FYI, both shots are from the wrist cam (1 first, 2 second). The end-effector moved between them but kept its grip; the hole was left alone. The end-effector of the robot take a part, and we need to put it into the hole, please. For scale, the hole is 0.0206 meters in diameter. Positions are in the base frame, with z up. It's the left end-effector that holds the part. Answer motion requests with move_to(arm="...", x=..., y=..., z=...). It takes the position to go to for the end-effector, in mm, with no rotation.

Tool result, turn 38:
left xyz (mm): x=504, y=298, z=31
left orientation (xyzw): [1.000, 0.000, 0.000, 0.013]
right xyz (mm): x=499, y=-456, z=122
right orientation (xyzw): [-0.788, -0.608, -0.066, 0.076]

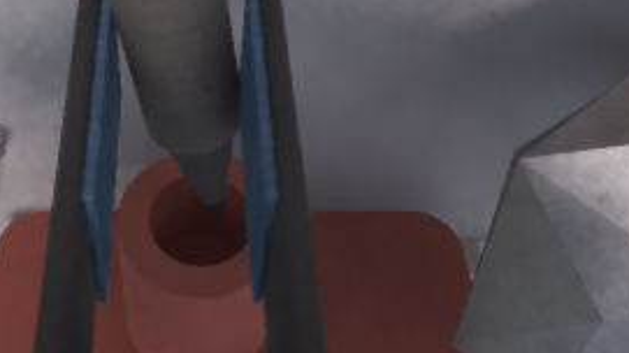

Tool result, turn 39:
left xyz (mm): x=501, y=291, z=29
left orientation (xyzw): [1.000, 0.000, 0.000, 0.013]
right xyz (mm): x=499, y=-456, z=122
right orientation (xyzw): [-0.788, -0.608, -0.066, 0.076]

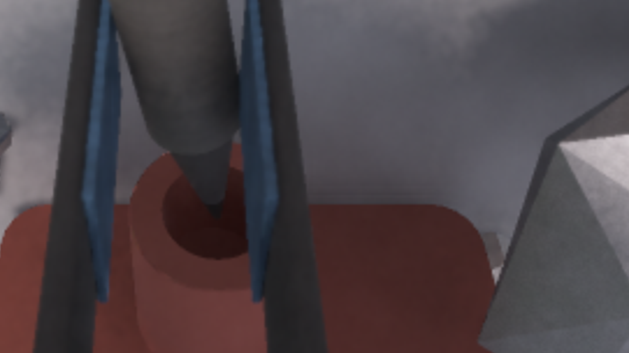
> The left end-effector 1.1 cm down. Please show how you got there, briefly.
Now at x=501, y=291, z=29
Move by x=0, y=0, z=-11
x: 501 + 0 = 501
y: 291 + 0 = 291
z: 29 - 11 = 18
Answer: move_to(arm="left", x=501, y=291, z=18)
